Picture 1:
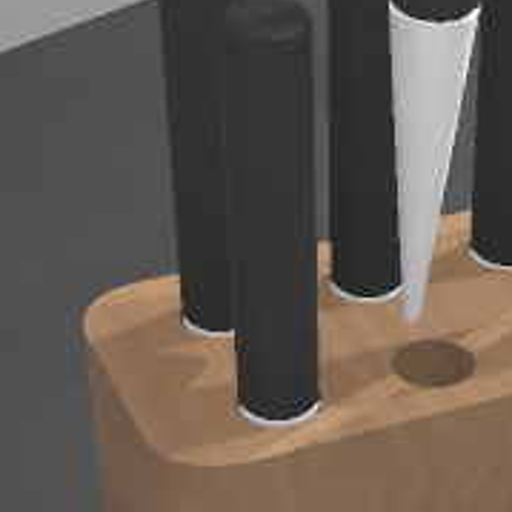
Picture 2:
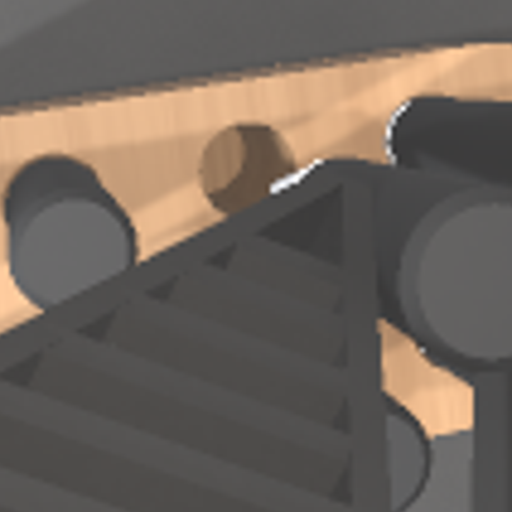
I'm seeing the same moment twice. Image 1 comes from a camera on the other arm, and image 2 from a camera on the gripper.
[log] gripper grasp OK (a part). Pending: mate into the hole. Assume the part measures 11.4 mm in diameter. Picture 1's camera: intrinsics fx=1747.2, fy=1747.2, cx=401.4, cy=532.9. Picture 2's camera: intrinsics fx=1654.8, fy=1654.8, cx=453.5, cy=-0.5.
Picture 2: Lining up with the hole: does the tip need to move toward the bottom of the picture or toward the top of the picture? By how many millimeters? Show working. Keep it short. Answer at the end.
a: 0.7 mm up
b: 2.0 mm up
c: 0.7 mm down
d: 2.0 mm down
Tip at (280, 190), hole at (248, 170)
Gap along the axis ≈ 7.0 mm
Pushed straight in, it lands at (270, 186)
Its miss has a component of 16.1 px toward the bottom of the picture
Scale that way ≈ 7.97 px/mm
Offset = 16.1 / 7.97 = 2.0 mm
Answer: b
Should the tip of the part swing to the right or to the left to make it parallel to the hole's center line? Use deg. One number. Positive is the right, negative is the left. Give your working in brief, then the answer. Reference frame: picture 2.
Tip at (280, 190)
50 mm back along its center line: (348, 219)
If it were straight, that would be at (368, 228)
The difference has a component of 20.1 px to the left
At about 10.56 px/mm, that's 20.1 / 10.56 = 1.9 mm
Its tail end leans asin(1.9 / 50) = 2° that way, so its tip points to the right
Answer: -2
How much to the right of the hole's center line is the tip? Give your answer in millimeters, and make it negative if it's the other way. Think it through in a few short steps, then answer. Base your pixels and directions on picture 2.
Tip at (280, 190), hole at (248, 170)
Gap along the axis ≈ 7.0 mm
Pushed straight in, it lands at (270, 186)
Its miss has a component of 22.9 px to the right
Scale that way ≈ 7.9 px/mm
Offset = 22.9 / 7.9 = 2.9 mm
Answer: 2.9
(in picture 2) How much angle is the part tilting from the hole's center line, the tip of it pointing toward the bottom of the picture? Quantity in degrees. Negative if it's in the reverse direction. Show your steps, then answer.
Tip at (280, 190)
50 mm back along its center line: (348, 219)
If it were straight, that would be at (368, 228)
The difference has a component of 9.4 px toward the top of the picture
At about 10.83 px/mm, that's 9.4 / 10.83 = 0.9 mm
Its tail end leans asin(0.9 / 50) = 1° that way, so its tip points toward the bottom of the picture
Answer: 1
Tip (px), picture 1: (411, 317)
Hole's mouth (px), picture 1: (433, 363)
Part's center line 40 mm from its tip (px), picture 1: (430, 55)
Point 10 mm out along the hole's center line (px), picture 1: (435, 304)
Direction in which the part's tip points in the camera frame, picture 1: [-0.06, 0.76, 0.65]
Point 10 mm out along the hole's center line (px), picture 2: (260, 175)
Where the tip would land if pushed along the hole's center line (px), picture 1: (410, 358)
